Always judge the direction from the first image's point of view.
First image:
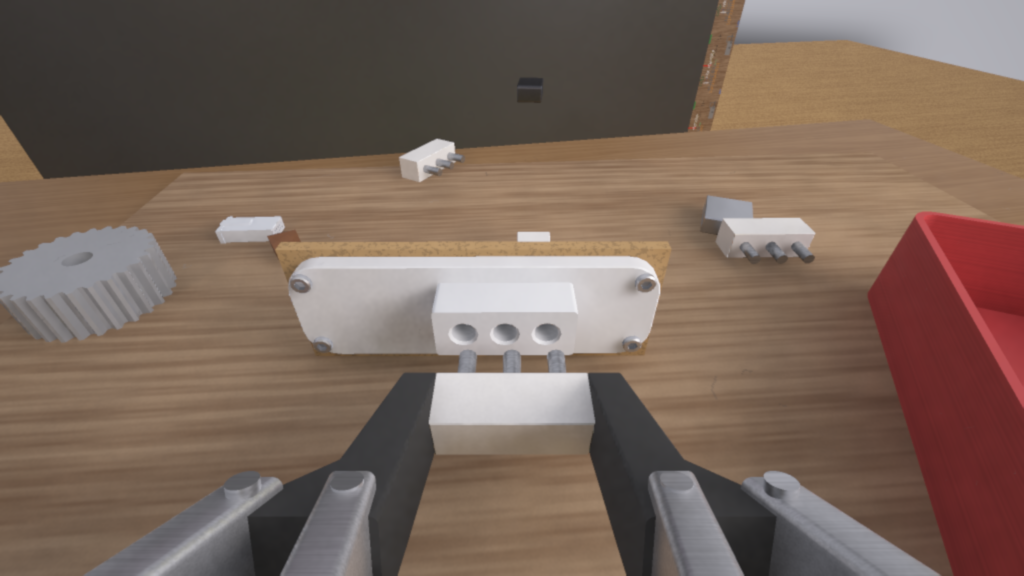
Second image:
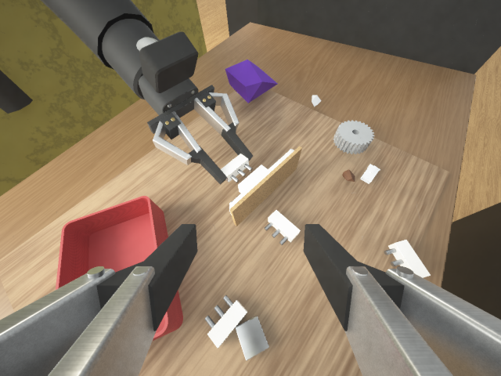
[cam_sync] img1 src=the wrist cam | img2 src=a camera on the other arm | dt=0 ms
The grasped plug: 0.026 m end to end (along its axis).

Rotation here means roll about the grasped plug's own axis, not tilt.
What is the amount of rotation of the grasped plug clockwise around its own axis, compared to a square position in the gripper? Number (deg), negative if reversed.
0

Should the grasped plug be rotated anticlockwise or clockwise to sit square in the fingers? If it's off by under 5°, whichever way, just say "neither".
neither
